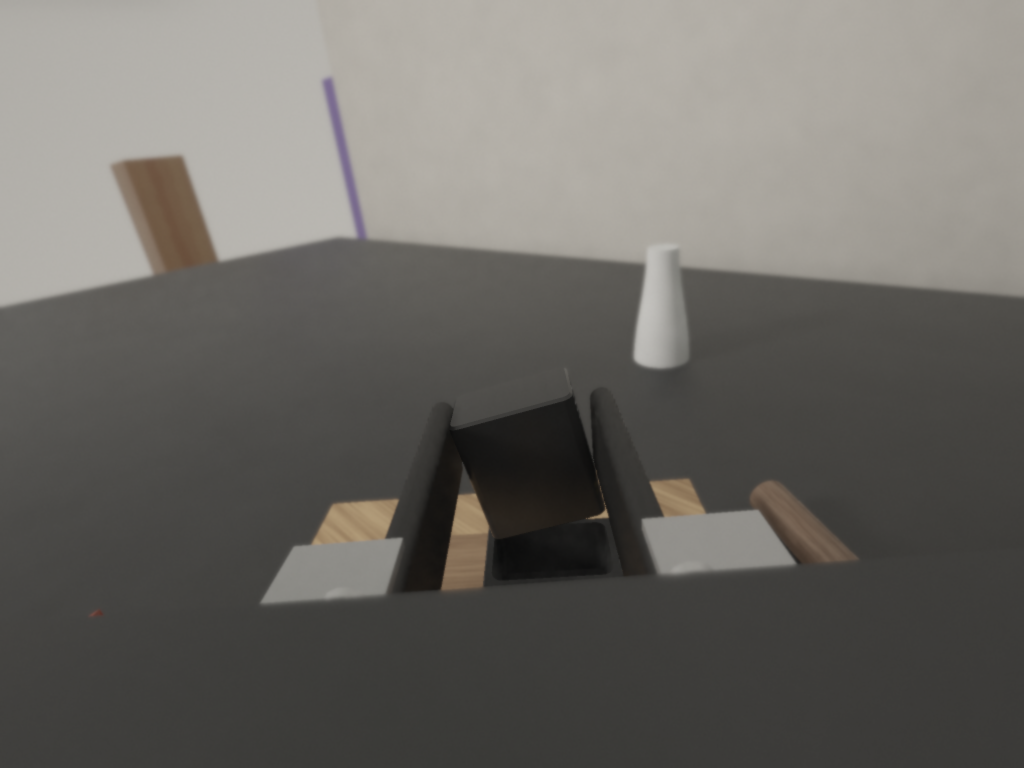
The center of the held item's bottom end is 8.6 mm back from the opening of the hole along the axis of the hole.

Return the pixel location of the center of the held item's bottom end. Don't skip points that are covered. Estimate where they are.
(547, 506)

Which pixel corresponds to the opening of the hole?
(550, 549)

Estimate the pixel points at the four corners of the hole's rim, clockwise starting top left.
(495, 528), (604, 521), (615, 573), (490, 581)

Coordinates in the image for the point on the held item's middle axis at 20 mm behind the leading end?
(523, 436)

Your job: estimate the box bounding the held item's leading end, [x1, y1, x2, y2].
[495, 474, 604, 540]

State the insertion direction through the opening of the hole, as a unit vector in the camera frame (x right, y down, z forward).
[0.10, 0.90, 0.42]

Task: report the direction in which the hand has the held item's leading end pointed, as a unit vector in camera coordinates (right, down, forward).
[0.30, 0.87, 0.39]

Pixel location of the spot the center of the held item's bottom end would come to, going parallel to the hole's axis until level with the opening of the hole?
(550, 534)

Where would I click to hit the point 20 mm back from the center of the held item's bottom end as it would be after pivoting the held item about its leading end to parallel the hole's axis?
(540, 434)

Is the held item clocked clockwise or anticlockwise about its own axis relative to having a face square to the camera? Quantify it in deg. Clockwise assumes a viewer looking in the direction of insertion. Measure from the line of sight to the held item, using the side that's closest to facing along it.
Clockwise, 9 deg

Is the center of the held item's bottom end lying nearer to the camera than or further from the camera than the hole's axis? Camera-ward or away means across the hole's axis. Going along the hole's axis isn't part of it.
Further

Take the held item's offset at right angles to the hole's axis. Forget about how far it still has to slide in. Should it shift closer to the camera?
Yes

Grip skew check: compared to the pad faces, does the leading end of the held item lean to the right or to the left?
Right
